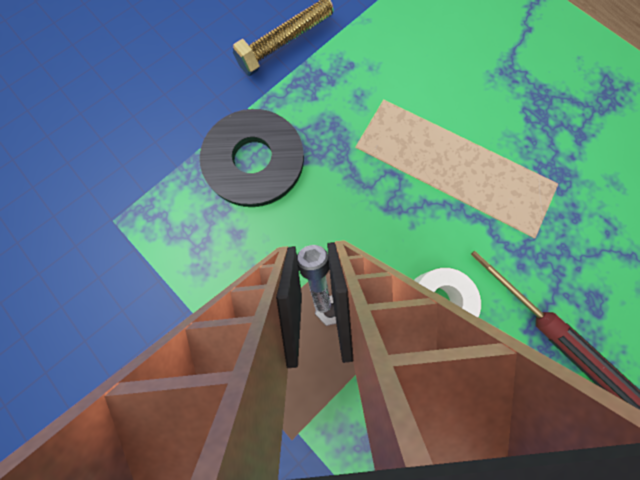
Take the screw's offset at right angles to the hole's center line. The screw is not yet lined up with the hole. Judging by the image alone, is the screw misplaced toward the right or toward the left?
Toward the left
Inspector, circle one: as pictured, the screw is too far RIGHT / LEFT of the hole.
Left
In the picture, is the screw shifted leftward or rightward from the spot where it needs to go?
It's shifted leftward.
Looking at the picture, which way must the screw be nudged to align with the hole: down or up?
Down
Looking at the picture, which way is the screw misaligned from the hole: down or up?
Up
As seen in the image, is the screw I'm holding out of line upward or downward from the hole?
upward
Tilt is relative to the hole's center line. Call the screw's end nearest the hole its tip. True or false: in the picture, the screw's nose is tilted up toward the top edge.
False
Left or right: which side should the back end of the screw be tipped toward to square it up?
Right
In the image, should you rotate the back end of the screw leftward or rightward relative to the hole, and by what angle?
Rightward, 7°
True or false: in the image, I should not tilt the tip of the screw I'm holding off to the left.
False
